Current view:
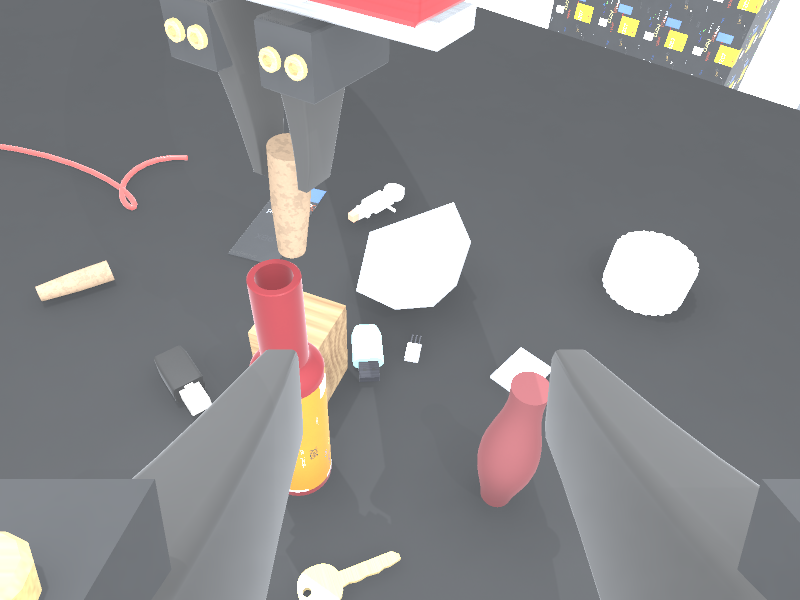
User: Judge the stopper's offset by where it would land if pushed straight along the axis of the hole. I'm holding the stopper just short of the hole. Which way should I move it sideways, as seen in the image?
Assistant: Left.
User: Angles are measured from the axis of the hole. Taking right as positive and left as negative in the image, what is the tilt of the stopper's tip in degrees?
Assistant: -3°
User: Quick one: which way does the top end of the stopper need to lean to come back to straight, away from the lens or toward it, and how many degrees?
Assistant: Away from the lens, 5°
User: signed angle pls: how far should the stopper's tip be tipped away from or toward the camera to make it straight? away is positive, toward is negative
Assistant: -5°
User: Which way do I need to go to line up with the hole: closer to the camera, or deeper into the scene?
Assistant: Closer to the camera.
